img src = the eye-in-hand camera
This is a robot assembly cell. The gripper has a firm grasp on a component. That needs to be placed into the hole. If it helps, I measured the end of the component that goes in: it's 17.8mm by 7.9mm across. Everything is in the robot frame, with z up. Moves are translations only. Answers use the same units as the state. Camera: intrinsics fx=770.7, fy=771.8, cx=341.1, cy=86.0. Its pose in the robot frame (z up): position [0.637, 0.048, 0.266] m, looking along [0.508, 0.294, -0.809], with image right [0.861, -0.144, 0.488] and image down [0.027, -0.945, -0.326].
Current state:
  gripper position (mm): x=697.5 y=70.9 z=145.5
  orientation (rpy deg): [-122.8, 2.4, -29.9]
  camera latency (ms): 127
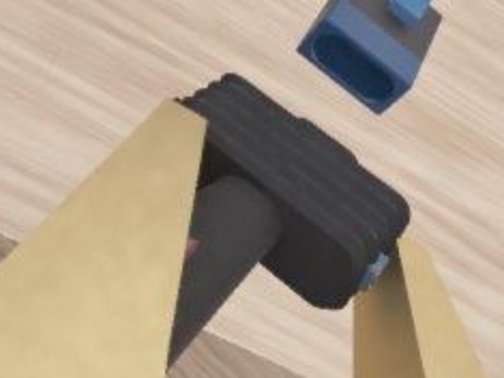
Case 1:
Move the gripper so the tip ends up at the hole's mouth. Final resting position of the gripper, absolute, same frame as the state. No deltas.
x=704.2 y=85.9 z=149.7
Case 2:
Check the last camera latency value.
127 ms
